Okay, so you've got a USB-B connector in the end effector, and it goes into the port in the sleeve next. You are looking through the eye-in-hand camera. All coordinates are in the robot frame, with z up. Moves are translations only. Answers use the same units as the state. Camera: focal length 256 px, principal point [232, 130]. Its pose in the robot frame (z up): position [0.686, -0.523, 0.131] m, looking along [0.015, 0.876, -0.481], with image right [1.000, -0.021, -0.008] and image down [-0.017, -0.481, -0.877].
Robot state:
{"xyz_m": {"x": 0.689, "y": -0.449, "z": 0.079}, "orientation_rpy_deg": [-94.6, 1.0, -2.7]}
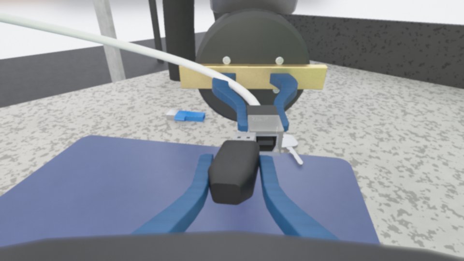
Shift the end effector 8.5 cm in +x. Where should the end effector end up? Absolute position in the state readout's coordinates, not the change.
{"x": 0.774, "y": -0.449, "z": 0.079}
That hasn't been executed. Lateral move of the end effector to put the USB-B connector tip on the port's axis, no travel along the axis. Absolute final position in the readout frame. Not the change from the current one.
{"x": 0.697, "y": -0.449, "z": 0.076}
